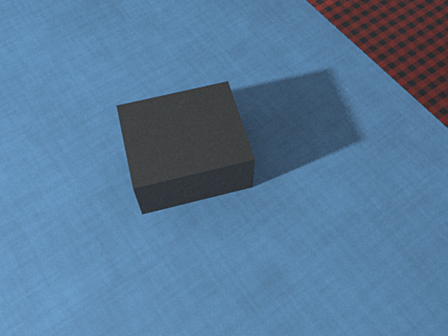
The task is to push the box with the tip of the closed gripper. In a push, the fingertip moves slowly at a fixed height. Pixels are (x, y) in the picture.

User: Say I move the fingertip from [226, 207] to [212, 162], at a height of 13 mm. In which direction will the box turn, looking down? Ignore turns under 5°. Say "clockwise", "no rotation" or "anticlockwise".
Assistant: anticlockwise
